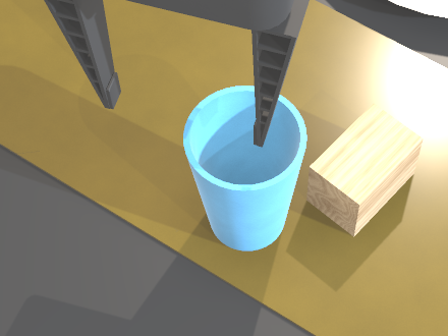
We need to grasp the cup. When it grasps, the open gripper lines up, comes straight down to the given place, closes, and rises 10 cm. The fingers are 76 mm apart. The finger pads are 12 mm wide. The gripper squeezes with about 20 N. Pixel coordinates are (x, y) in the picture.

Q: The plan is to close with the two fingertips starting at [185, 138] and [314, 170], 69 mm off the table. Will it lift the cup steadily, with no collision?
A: Yes.
